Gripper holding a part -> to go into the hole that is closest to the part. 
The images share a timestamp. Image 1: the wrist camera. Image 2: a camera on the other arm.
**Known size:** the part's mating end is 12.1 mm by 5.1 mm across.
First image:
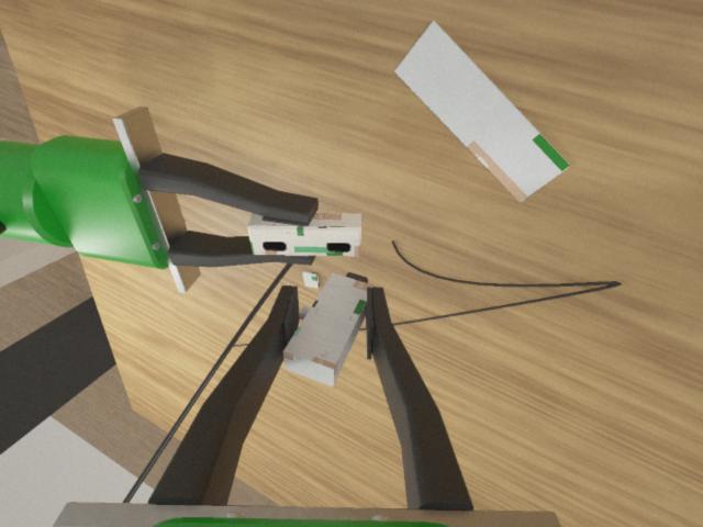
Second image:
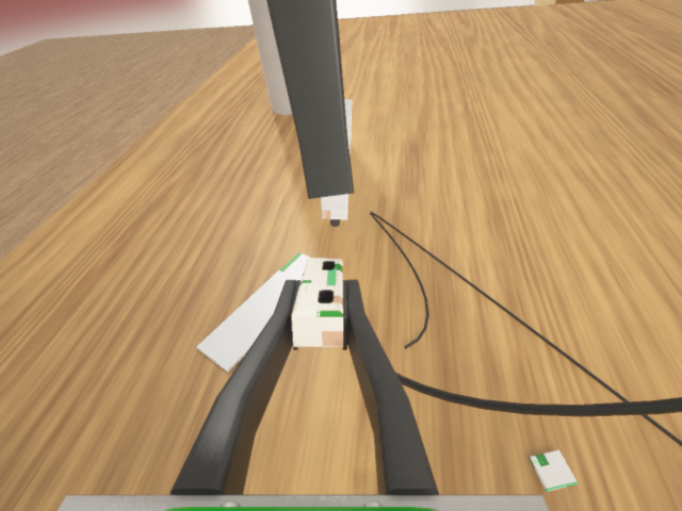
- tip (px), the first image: (357, 277)
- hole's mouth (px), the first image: (339, 247)
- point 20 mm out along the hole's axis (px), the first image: (337, 270)
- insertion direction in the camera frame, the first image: [0.01, -0.62, 0.78]
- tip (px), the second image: (335, 220)
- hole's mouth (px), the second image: (328, 265)
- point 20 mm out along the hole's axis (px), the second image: (328, 228)
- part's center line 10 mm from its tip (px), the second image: (335, 204)
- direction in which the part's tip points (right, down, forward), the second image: [-0.02, 0.78, 0.63]
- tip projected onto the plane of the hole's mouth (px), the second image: (335, 258)
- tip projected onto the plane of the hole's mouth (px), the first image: (357, 252)
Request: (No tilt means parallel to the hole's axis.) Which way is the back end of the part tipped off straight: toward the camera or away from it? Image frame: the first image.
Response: The back end is tipped away from the camera.
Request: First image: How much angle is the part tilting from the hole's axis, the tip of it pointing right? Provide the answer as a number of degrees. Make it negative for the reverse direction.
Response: 20
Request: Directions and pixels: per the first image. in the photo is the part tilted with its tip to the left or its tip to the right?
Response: right
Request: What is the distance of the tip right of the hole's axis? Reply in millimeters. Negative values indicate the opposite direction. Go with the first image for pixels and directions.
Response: 11
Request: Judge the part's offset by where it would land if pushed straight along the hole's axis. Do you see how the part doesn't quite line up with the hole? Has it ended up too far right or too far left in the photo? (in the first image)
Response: It's ended up too far right.
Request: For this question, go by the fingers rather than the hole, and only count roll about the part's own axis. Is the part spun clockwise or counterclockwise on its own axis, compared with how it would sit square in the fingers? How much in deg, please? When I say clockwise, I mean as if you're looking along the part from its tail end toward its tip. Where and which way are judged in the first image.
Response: clockwise, 3 degrees
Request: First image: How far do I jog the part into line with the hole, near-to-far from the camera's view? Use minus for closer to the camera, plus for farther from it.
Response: -3 mm
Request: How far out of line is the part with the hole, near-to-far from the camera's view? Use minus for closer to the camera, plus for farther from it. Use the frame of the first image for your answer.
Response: +3 mm
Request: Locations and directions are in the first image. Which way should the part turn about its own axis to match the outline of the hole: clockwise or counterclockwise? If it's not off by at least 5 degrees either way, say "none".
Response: none
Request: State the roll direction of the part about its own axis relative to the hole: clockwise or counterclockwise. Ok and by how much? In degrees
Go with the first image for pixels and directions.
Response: clockwise, 3 degrees
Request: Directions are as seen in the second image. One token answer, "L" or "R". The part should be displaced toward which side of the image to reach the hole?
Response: L
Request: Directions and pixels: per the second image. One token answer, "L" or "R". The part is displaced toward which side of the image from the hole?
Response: R
